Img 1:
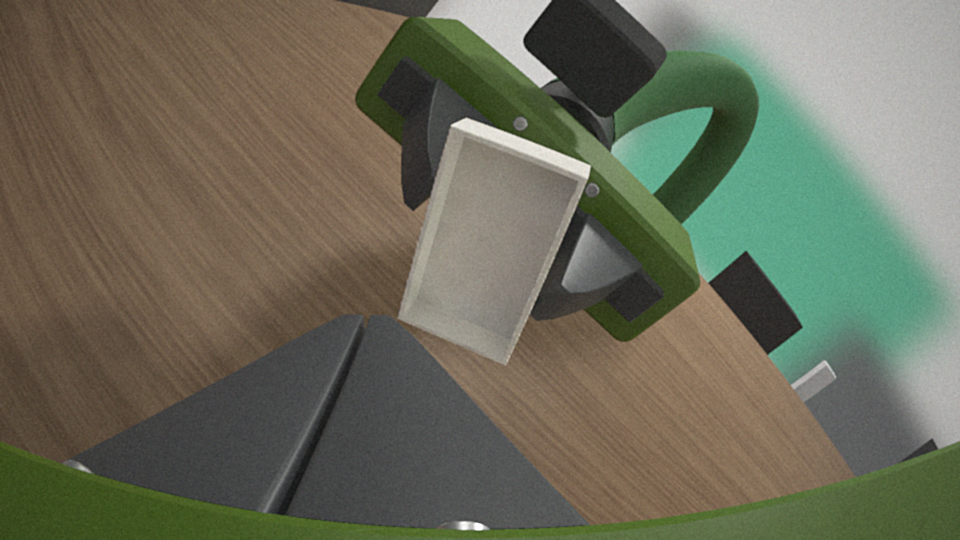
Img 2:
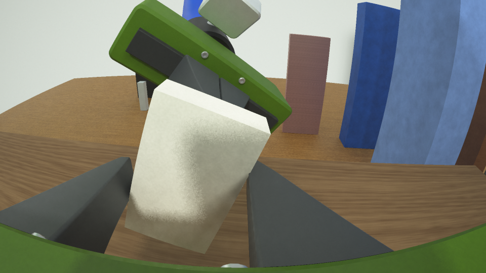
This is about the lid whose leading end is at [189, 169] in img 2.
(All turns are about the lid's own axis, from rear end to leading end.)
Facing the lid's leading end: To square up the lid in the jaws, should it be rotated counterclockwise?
no
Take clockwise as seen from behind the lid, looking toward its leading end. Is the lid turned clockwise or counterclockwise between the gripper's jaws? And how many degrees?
22° clockwise
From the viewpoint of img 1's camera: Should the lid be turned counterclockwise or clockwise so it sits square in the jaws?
clockwise
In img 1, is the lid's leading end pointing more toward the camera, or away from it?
toward
